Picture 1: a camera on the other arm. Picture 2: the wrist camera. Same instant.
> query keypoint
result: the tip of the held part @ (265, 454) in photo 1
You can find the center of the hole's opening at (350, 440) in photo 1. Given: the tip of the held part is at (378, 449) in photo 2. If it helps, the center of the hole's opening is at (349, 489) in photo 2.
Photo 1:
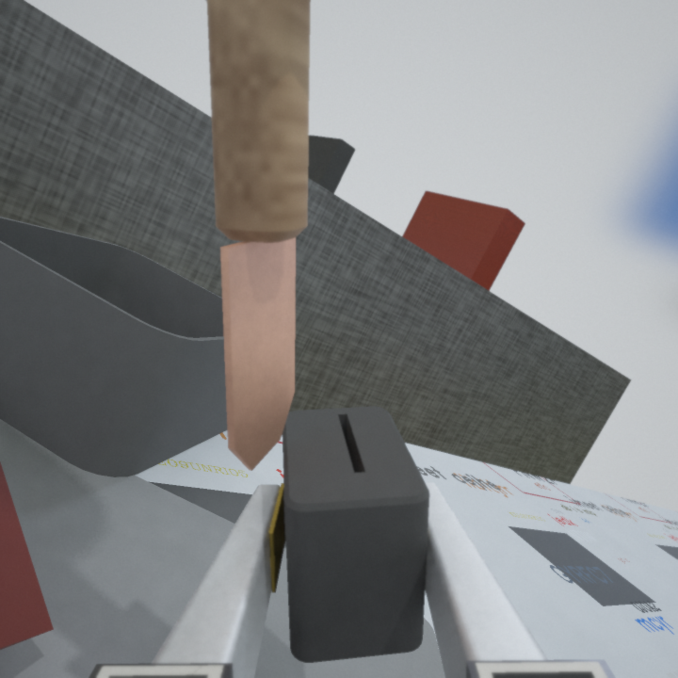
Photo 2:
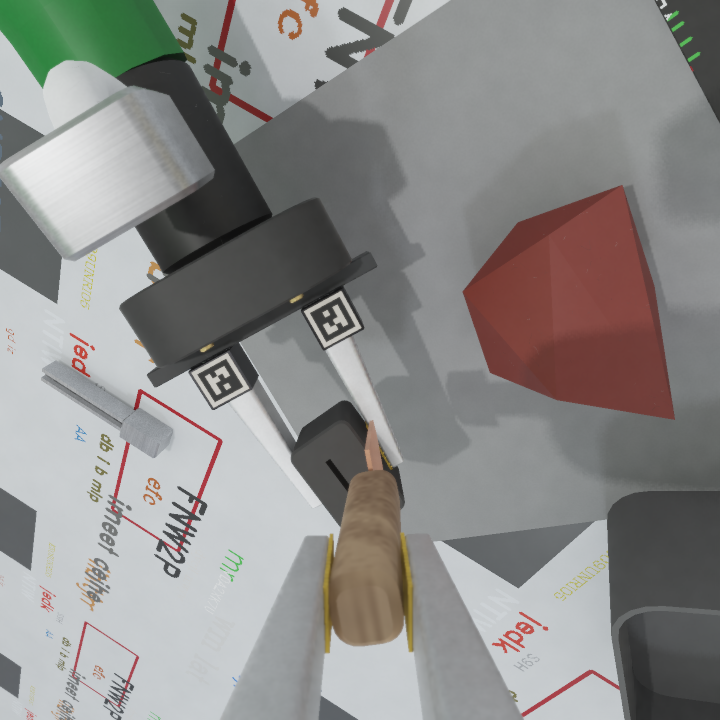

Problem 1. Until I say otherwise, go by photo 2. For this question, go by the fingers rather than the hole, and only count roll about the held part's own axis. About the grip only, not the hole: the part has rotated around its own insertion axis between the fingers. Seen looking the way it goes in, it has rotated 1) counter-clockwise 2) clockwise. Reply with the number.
1
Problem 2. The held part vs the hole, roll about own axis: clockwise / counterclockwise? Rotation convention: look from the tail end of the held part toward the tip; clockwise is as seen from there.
Clockwise
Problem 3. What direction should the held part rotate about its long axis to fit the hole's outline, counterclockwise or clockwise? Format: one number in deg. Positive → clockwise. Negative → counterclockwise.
-25
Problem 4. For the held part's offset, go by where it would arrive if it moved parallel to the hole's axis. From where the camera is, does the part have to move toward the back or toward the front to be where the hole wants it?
back
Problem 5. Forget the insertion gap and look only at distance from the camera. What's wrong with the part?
Too close to the camera.
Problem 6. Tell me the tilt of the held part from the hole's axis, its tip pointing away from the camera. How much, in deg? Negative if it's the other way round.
1
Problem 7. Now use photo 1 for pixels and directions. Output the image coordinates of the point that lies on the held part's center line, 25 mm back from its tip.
(264, 331)
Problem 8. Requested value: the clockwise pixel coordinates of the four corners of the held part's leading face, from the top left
(277, 438), (280, 439), (252, 470), (249, 470)
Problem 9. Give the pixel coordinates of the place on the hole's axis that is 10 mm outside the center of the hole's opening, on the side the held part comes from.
(350, 395)
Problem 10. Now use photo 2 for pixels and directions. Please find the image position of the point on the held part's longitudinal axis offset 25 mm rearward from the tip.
(376, 473)
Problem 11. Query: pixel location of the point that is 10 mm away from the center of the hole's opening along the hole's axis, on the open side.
(348, 500)
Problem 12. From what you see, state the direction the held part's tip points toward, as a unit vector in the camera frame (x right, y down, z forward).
[0.06, -0.14, 0.99]
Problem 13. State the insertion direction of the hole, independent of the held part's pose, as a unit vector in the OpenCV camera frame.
[0.00, -0.15, 0.99]
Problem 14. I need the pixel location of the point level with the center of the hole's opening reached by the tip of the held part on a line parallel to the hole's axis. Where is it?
(378, 448)
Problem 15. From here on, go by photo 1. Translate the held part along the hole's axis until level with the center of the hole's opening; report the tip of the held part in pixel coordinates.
(265, 460)
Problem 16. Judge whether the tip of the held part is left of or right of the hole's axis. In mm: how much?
17 mm left
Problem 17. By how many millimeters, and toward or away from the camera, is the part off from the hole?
7 mm toward the camera.
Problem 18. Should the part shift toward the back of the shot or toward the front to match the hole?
Toward the back
